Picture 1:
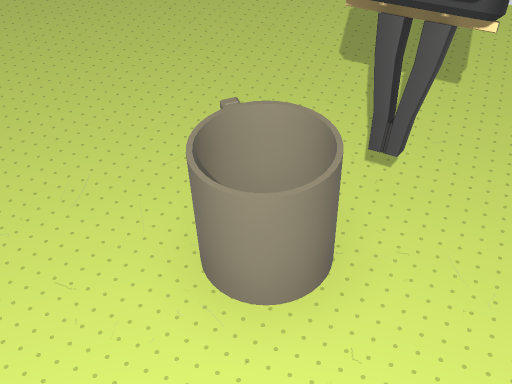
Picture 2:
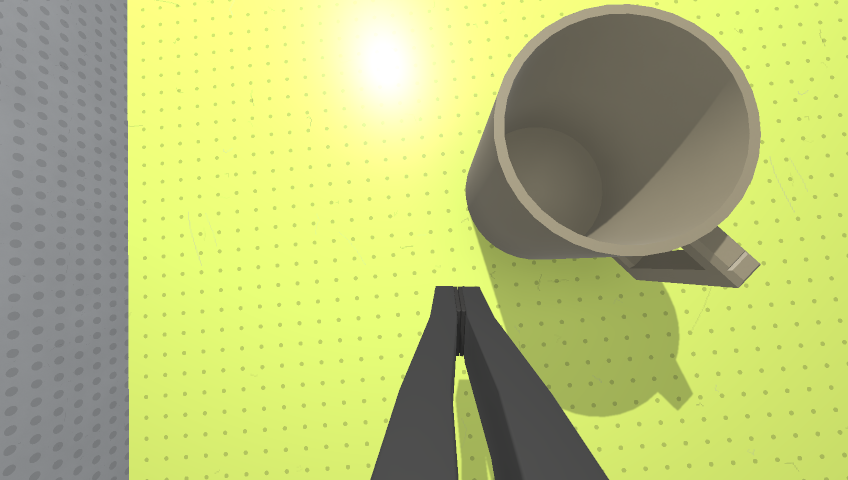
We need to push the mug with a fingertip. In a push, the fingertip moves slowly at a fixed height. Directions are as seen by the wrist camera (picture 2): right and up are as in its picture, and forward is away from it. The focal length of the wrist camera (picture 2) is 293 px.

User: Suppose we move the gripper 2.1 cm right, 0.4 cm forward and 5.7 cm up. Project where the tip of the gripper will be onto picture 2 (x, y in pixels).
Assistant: (502, 176)

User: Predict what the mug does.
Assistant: It slides, and turns clockwise by about 25° (seen from above).
